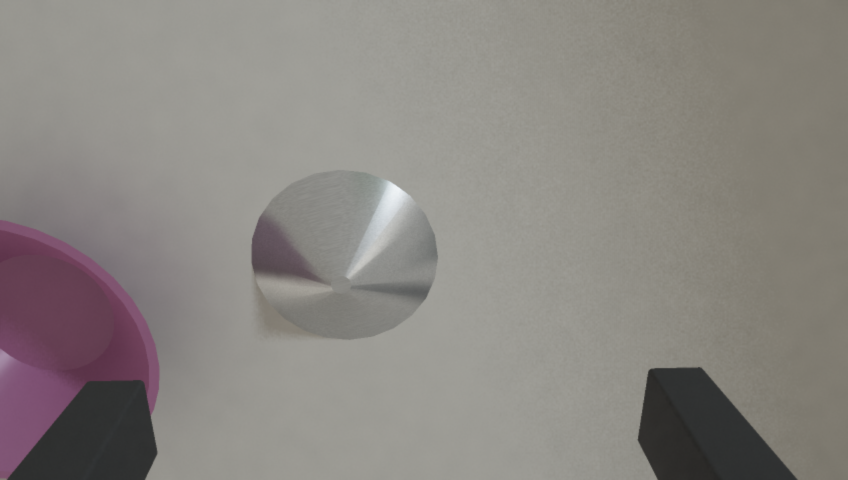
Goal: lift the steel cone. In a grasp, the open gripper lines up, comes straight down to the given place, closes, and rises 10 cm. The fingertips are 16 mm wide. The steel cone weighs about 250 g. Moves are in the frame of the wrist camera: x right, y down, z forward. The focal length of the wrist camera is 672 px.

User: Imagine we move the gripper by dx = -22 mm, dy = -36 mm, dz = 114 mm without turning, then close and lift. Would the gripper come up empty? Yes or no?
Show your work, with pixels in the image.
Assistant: Open fingertips: [222, 226] and [475, 222]
Their height above the table: 17 mm
Way in: clear.
Between the pads: nothing. They close 2 mm short of it.
Answer: Yes

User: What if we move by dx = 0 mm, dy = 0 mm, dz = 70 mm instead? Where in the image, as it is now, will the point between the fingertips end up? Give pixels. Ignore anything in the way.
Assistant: [409, 348]

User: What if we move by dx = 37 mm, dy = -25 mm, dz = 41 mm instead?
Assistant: [560, 266]

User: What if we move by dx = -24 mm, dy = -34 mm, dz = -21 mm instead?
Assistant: [235, 216]

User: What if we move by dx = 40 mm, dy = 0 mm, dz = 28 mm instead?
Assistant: [585, 379]
